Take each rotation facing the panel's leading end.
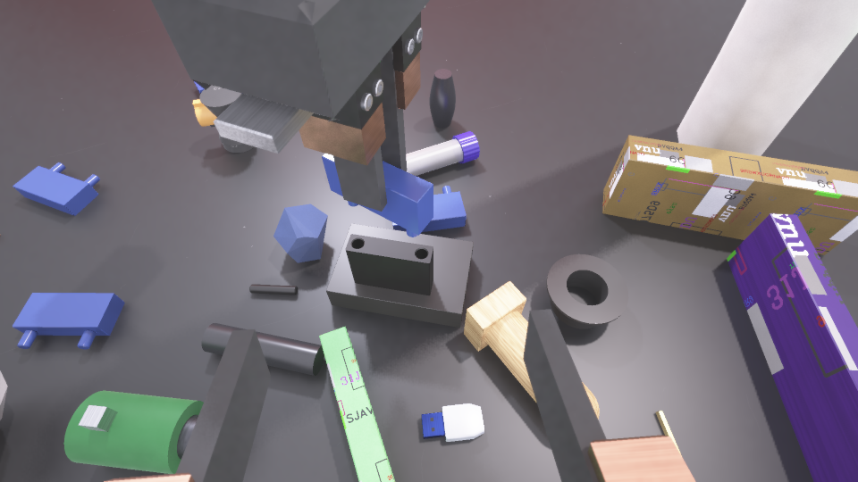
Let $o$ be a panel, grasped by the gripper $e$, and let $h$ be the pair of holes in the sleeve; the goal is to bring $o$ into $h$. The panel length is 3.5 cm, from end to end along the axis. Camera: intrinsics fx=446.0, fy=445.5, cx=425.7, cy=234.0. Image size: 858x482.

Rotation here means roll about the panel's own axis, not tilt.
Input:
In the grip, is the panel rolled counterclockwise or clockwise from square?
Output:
counterclockwise
